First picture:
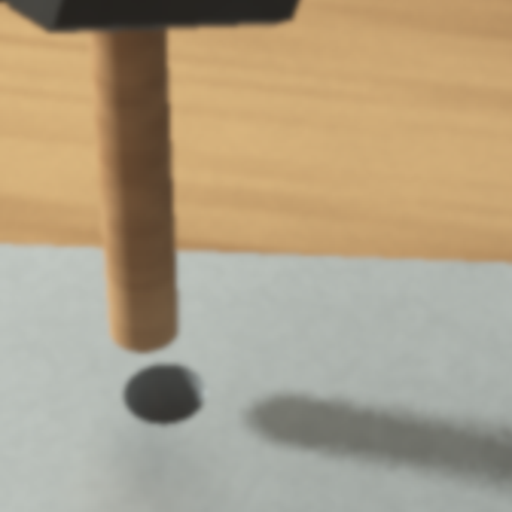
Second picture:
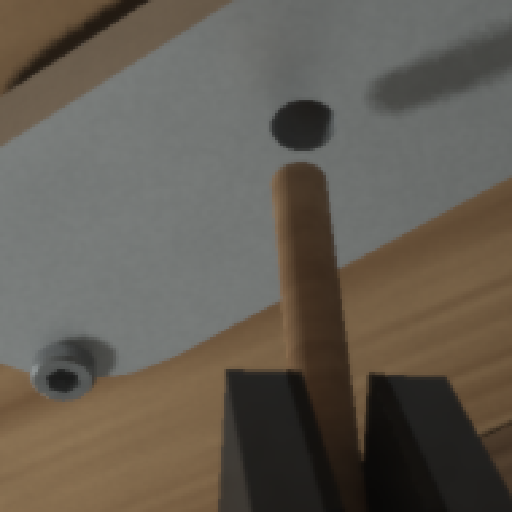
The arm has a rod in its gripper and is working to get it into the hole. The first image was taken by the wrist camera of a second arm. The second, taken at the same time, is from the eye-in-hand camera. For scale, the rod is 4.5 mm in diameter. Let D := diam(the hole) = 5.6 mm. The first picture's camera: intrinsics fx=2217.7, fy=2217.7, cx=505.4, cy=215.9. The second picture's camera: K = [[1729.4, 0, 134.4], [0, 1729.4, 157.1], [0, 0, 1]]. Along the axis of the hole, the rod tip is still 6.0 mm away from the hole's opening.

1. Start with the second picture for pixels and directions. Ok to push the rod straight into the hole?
Not yet. Move the rod 1 mm right and 1 mm toward the camera. Then slide it straight in.
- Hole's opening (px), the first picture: [165, 393]
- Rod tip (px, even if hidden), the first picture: [144, 332]
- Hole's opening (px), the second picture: [304, 125]
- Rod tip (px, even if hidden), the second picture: [298, 179]
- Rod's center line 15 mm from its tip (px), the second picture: [312, 309]
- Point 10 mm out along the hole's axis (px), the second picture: [312, 204]
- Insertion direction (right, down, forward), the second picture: [0.00, -0.64, 0.77]
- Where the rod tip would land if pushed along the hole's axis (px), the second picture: [293, 132]
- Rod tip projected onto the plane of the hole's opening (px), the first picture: [148, 394]
